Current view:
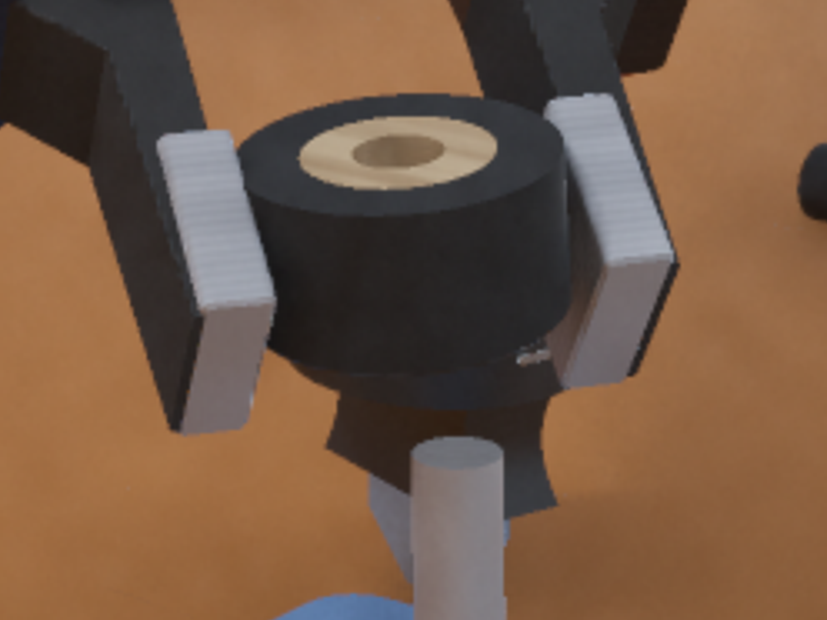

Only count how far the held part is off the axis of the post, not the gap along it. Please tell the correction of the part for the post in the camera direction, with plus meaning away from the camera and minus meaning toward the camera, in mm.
-8.9 mm
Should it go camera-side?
Yes.
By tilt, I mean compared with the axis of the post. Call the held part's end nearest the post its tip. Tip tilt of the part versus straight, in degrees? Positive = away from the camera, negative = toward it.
+6°
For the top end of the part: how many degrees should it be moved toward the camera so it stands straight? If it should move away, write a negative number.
-6°
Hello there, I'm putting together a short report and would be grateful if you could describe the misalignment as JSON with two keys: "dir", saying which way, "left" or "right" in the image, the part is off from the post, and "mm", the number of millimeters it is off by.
{"dir": "left", "mm": 4.9}
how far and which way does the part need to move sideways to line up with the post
4.9 mm right
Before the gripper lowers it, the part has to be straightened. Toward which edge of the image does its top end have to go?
Right
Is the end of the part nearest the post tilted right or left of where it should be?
right
